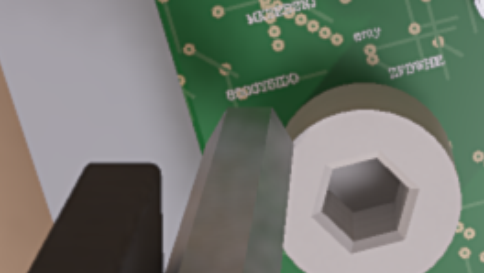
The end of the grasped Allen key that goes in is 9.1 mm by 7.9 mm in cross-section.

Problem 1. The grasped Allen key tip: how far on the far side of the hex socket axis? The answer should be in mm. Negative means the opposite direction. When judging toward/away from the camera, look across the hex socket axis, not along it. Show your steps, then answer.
Tip at (250, 142), hex socket at (365, 202)
Gap along the axis ≈ 1.2 mm
Pushed straight in, it lands at (251, 139)
Its miss has a component of 53.7 px nearer to the camera
Scale that way ≈ 9.1 px/mm
Offset = 53.7 / 9.1 = 5.9 mm
Final answer: -5.9
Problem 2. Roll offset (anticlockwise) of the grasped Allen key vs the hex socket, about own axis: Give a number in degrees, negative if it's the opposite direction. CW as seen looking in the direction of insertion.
-16
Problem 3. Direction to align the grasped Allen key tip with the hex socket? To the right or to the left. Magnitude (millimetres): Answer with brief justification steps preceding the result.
Tip at (250, 142), hex socket at (365, 202)
Gap along the axis ≈ 1.2 mm
Pushed straight in, it lands at (251, 139)
Its miss has a component of 118.8 px to the left
Scale that way ≈ 9.5 px/mm
Offset = 118.8 / 9.5 = 12.5 mm
Final answer: 12.5 mm right
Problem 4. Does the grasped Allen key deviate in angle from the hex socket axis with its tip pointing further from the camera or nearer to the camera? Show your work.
If it were straight, the grasped Allen key would be seen about 16° from end-on
It's seen about 14° from end-on
Its tail end leans 16 - 14 = 2° nearer to the camera, so its tip points further from the camera
Final answer: Further
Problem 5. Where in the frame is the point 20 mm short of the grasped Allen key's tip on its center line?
(239, 194)
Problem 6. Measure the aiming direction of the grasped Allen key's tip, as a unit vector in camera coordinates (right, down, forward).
[0.00, -0.22, 0.98]
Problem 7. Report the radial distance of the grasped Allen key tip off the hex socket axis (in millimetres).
13.8
